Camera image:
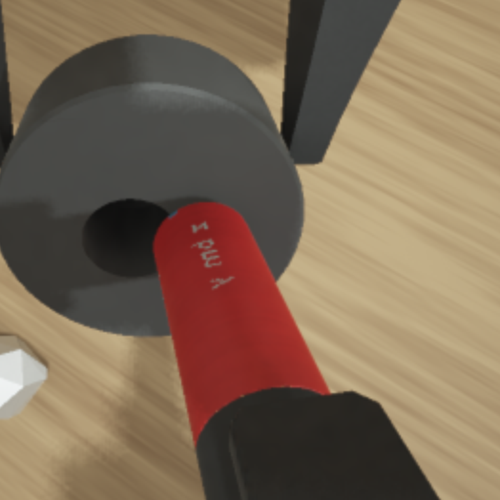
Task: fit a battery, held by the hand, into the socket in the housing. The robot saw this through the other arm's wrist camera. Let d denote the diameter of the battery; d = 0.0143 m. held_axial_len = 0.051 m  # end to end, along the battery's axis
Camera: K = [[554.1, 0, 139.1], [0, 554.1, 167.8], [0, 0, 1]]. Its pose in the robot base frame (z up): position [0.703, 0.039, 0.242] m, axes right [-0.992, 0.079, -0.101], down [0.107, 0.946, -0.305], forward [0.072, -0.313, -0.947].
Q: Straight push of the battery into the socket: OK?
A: No. Swing the battery's rear end 6° to the left and 4° away from the viewer, pivoting on its tip. Shift the battery 10.5 mm to the left and 0.6 mm away from the viewer. Then guide it straight in.
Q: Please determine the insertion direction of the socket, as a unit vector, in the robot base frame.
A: [0.00, -0.75, -0.66]
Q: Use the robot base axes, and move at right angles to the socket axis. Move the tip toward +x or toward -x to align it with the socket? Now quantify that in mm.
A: +x, 10.5 mm
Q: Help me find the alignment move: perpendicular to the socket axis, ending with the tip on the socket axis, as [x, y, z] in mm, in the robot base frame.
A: [10.5, -0.1, 0.1]
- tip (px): (201, 242)
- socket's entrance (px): (131, 239)
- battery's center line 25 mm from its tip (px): (246, 374)
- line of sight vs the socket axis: 38°
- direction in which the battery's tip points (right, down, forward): [-0.10, -0.45, 0.89]
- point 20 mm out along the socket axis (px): (128, 342)
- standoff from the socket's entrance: 2.1 mm
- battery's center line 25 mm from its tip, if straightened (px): (221, 386)
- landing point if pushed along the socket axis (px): (199, 233)
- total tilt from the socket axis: 7°
